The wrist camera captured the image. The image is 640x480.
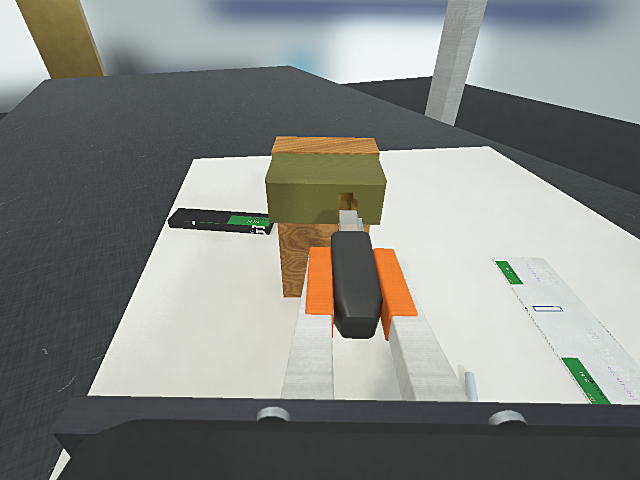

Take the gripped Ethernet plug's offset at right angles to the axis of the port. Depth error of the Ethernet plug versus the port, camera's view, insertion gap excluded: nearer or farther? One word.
nearer
